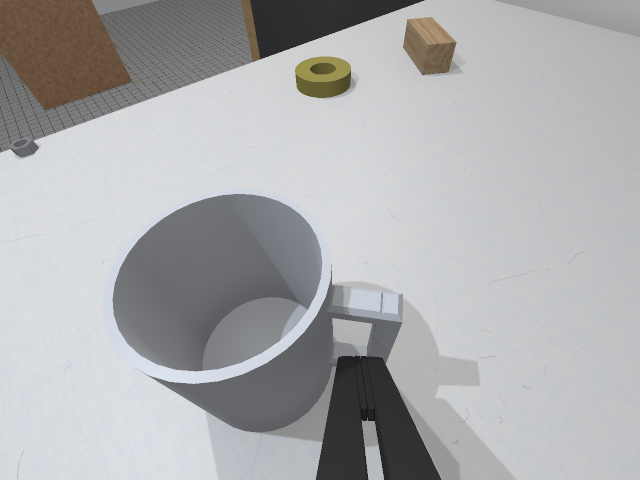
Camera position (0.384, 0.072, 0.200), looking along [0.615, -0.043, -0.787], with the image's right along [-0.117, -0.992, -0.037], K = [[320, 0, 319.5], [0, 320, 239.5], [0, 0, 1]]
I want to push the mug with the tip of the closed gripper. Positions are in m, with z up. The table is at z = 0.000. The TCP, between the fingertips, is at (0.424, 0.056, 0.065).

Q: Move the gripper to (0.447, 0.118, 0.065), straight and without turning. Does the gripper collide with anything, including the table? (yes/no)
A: yes

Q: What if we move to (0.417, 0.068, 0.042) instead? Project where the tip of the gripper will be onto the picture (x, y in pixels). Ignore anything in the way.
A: (333, 395)

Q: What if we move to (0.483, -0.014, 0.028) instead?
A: (448, 269)

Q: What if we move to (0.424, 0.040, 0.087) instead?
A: (406, 336)

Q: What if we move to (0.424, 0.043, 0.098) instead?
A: (404, 324)

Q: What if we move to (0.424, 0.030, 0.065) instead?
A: (421, 352)

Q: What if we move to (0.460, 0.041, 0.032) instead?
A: (370, 311)

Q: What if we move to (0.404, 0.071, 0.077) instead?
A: (328, 416)

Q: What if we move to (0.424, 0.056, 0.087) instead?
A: (363, 341)
